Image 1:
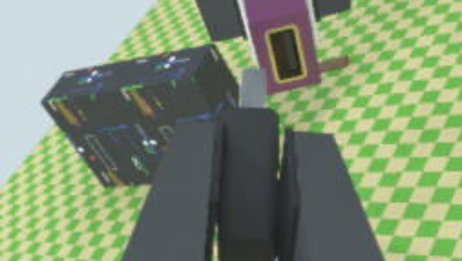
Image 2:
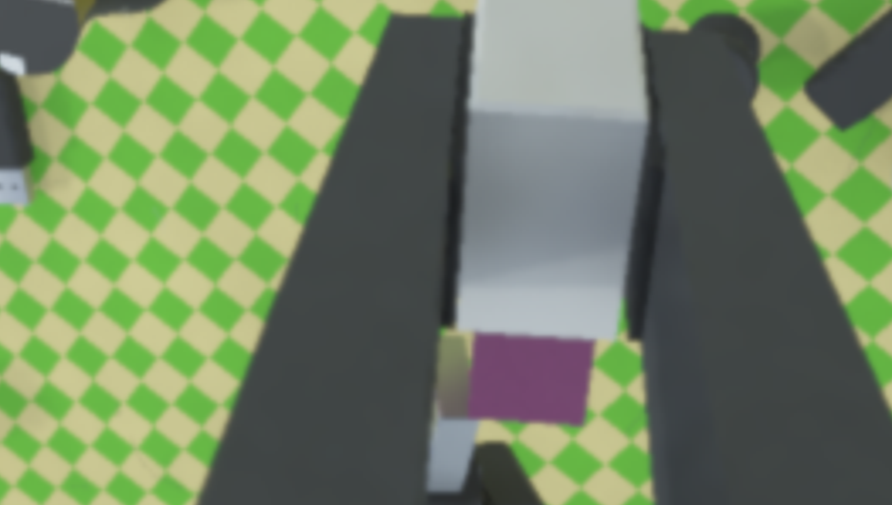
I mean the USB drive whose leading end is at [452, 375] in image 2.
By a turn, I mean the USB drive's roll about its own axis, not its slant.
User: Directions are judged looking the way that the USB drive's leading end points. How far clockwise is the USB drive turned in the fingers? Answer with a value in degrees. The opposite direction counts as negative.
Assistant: -5
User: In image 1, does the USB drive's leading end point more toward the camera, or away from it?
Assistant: away
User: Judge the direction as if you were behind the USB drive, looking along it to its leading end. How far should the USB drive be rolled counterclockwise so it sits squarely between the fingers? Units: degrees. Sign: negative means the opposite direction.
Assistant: -5
